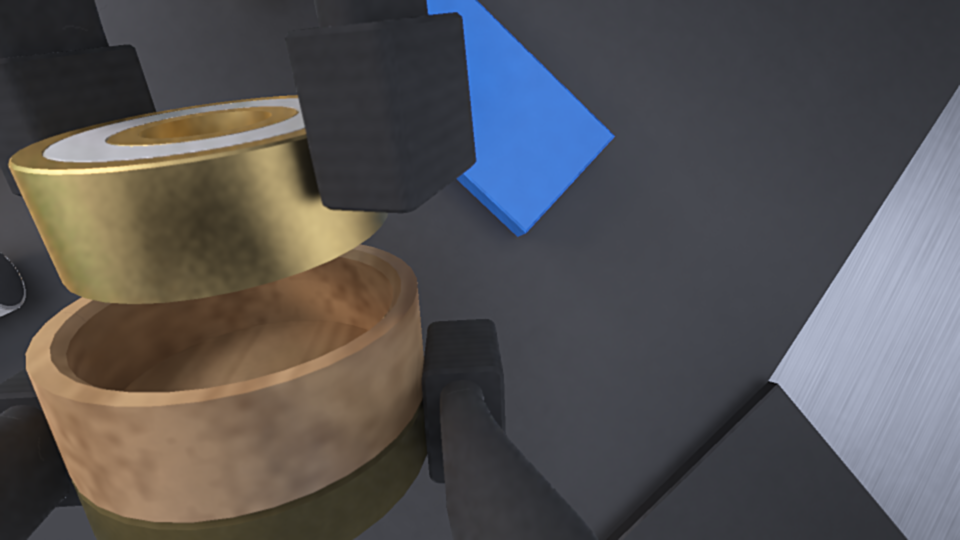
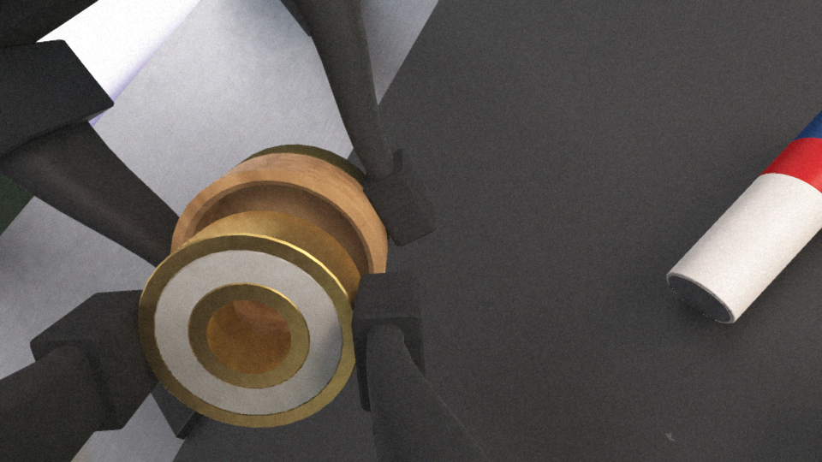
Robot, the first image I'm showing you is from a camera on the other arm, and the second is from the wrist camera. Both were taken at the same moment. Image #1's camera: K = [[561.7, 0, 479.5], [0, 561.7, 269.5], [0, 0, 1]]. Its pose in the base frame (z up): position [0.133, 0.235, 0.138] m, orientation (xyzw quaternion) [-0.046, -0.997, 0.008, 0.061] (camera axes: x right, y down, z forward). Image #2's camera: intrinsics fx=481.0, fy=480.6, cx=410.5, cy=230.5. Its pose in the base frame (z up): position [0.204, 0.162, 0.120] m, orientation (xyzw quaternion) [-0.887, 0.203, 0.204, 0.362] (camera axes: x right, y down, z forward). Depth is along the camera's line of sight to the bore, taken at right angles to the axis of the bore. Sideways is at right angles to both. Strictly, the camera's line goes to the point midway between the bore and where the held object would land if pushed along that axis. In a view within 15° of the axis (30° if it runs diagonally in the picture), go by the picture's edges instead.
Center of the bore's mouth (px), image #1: [242, 299]
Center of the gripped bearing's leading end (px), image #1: [238, 229]
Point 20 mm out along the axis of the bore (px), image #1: [206, 138]
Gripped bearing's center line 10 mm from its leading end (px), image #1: [214, 149]
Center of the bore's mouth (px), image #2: [278, 273]
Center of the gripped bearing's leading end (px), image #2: [269, 303]
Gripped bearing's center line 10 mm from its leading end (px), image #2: [254, 329]
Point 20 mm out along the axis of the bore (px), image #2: [246, 327]
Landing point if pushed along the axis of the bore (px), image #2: [281, 281]
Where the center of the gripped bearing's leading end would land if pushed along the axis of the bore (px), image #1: [251, 292]

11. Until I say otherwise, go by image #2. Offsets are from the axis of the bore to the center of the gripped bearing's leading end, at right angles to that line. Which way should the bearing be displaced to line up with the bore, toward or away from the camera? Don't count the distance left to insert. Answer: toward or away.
toward

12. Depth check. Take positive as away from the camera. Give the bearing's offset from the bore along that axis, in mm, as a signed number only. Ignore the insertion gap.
+1.5

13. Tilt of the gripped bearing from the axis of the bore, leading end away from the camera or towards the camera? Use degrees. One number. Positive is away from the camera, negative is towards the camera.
4

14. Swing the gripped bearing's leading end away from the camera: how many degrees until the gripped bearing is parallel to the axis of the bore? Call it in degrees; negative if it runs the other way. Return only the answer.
-4

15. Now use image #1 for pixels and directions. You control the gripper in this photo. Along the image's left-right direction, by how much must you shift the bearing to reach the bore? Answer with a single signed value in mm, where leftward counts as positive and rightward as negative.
+1.3 mm

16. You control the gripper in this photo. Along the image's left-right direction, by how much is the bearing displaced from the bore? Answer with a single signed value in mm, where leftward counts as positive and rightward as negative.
-1.3 mm
